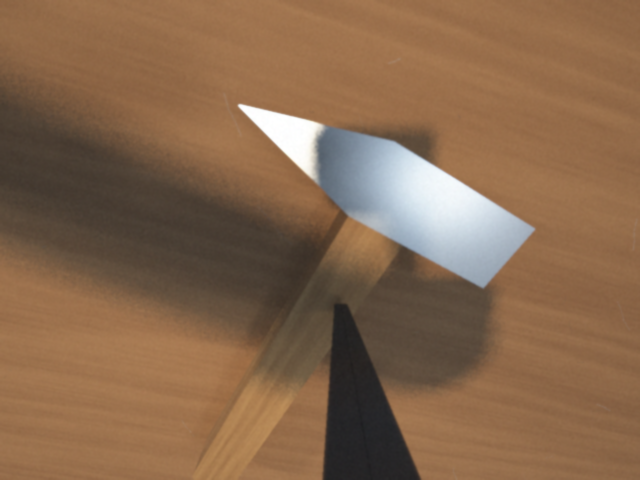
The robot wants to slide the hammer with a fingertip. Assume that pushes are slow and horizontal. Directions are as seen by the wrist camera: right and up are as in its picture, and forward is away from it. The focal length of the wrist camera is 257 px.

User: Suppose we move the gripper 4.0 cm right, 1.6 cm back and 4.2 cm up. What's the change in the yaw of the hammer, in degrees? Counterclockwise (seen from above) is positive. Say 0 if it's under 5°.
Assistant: 17
